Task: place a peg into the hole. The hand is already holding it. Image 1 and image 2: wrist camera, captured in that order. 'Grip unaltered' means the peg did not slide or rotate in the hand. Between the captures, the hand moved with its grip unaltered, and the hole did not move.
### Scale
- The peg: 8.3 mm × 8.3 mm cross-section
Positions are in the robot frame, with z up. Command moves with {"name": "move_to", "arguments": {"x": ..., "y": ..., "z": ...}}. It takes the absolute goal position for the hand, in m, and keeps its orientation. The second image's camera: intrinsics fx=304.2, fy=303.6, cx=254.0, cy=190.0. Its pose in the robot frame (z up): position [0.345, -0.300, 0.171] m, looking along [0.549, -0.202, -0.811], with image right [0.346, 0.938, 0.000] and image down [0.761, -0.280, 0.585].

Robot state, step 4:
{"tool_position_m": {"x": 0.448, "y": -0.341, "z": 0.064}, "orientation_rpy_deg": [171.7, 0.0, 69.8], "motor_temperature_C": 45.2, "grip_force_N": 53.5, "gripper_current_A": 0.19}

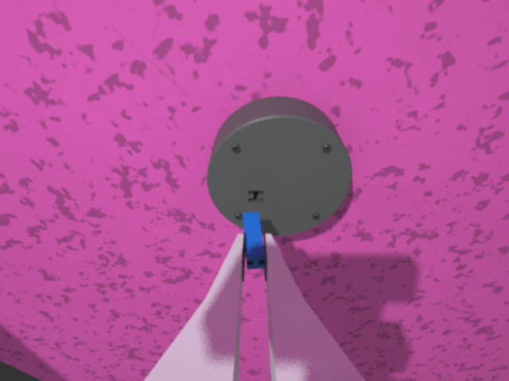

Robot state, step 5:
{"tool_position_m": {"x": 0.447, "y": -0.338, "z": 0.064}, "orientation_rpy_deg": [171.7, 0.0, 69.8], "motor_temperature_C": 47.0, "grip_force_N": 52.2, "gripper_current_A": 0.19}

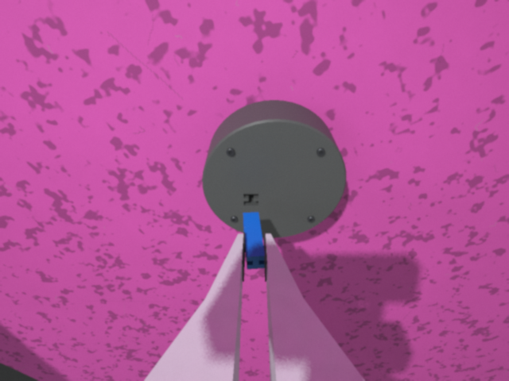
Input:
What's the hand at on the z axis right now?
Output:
0.064 m
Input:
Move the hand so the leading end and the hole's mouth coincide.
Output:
{"name": "move_to", "arguments": {"x": 0.447, "y": -0.338, "z": 0.047}}
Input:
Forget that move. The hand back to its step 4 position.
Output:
{"name": "move_to", "arguments": {"x": 0.448, "y": -0.341, "z": 0.064}}
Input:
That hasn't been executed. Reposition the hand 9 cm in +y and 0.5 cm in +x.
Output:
{"name": "move_to", "arguments": {"x": 0.452, "y": -0.248, "z": 0.064}}
